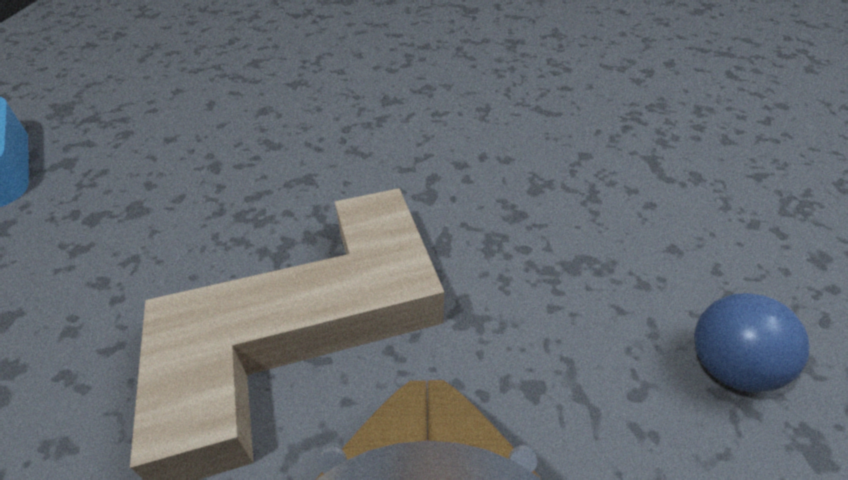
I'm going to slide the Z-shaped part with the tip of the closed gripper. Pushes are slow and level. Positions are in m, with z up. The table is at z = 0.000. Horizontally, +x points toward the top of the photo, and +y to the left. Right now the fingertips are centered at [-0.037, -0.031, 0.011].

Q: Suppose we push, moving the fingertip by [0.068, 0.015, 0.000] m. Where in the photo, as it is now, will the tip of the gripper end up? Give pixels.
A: [389, 241]

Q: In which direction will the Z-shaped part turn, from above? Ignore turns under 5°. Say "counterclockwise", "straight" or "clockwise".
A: counterclockwise
